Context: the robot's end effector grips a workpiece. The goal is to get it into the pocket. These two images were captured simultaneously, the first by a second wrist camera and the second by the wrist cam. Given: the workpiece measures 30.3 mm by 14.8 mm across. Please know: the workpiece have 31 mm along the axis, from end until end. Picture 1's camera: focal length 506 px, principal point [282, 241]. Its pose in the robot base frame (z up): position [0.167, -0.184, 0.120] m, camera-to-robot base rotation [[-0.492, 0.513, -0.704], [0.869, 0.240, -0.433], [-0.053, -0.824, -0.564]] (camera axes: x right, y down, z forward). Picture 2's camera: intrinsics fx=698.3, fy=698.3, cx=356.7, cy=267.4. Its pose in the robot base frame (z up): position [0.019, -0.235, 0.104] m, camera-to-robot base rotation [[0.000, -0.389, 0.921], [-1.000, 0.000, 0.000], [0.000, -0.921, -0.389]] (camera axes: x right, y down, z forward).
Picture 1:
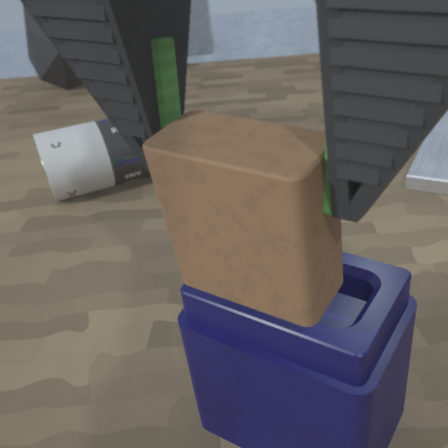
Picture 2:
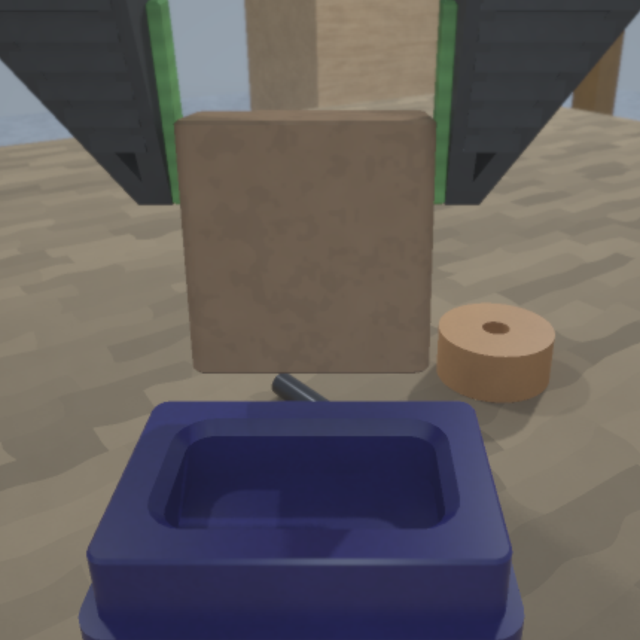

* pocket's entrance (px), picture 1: [295, 279]
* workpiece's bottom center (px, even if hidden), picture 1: [261, 281]
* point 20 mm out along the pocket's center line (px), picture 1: [291, 203]
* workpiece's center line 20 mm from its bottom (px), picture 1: [247, 198]
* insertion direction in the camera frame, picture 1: [0.05, 0.82, 0.56]
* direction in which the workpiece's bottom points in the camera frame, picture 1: [0.10, 0.77, 0.63]
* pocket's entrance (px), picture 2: [307, 467]
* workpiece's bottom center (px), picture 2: [313, 350]
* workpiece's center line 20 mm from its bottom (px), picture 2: [310, 206]
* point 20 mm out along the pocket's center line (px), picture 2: [302, 323]
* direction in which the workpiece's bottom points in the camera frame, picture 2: [0.00, 0.95, 0.30]
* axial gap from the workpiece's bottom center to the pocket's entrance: 9 mm
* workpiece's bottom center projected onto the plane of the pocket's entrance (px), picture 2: [315, 407]
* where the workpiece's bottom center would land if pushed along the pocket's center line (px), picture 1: [265, 315]
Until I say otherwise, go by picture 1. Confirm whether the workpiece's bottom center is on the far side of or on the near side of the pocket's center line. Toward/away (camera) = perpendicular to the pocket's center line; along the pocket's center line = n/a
near side
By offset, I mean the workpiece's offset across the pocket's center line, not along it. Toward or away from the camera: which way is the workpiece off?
Toward the camera
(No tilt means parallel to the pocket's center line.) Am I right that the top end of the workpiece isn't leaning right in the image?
Yes
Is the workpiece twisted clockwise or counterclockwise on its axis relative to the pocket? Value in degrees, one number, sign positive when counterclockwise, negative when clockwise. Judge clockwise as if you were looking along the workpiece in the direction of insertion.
0
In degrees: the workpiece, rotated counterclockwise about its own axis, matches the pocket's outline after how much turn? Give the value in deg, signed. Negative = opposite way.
0
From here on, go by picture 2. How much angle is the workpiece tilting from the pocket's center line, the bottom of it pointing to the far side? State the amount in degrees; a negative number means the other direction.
-6
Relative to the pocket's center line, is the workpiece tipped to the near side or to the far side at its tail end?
far side
